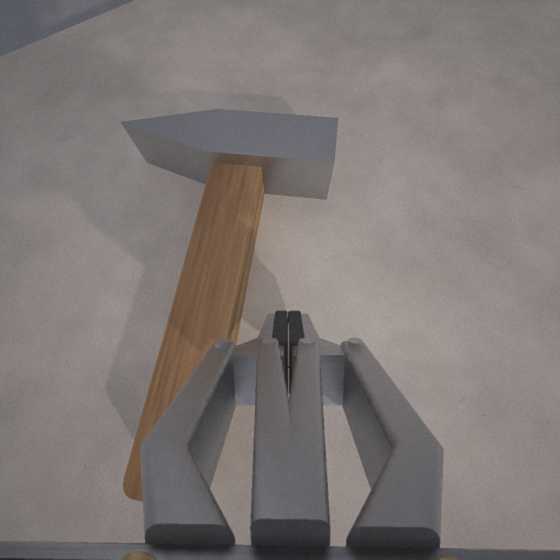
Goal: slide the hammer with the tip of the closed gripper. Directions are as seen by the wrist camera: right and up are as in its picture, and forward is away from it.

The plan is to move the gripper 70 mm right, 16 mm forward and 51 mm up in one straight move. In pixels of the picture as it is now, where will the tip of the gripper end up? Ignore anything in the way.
(421, 227)

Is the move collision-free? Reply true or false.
true
